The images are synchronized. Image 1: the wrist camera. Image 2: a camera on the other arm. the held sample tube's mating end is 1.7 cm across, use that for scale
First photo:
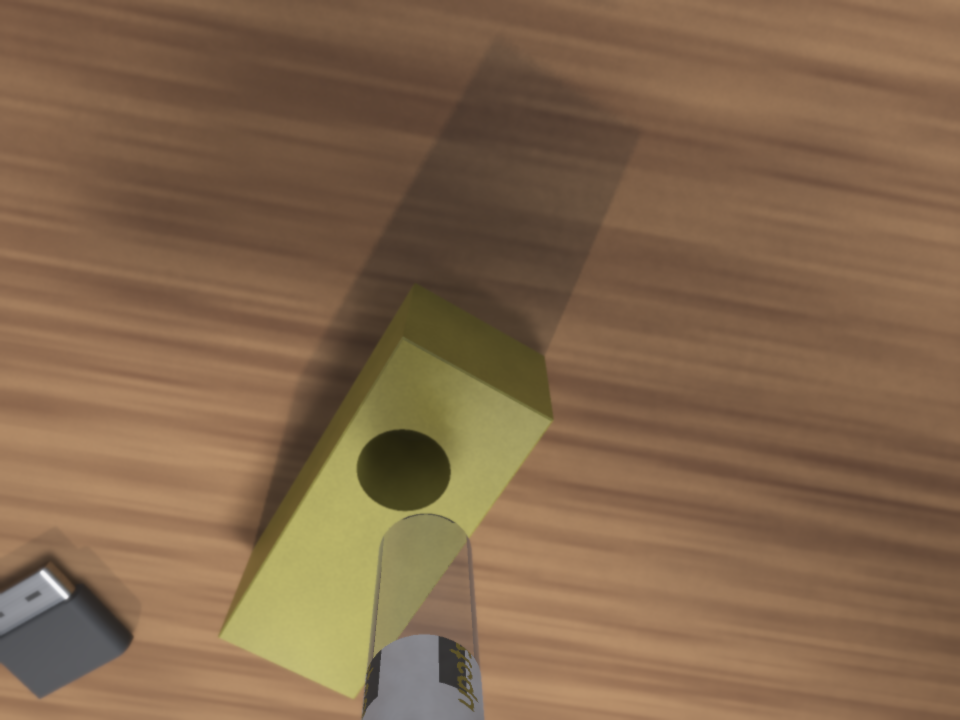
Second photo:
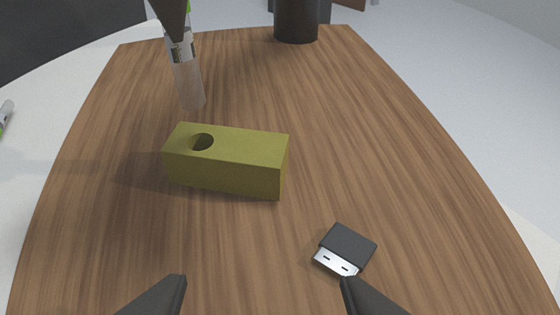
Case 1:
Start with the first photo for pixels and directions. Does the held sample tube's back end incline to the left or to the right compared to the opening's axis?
Right

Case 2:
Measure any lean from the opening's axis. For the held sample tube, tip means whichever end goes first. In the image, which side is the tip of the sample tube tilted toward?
Left
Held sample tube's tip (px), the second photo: [194, 104]
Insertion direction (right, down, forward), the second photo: [-0.01, 0.73, 0.69]
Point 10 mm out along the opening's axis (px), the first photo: [399, 496]
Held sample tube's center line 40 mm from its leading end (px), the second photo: [181, 50]
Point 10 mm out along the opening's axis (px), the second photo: [198, 130]
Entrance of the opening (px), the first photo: [403, 471]
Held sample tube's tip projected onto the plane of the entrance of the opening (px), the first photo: [433, 474]
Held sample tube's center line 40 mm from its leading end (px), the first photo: [423, 705]
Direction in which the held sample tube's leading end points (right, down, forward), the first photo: [-0.05, -0.35, 0.93]

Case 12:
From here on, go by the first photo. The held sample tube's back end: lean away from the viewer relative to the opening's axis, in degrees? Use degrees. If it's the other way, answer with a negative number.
-3

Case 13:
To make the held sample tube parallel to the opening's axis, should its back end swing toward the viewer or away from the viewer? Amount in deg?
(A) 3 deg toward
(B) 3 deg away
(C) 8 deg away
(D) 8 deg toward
B
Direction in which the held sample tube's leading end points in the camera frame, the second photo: [0.05, 0.75, 0.66]
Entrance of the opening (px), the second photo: [200, 141]
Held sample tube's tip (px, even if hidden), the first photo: [425, 551]
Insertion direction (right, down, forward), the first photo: [0.01, -0.40, 0.92]

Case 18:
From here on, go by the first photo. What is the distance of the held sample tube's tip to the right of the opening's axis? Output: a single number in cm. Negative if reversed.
+0.6

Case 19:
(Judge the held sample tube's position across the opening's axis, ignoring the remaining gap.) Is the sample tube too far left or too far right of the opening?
right
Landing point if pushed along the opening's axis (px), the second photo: [200, 136]
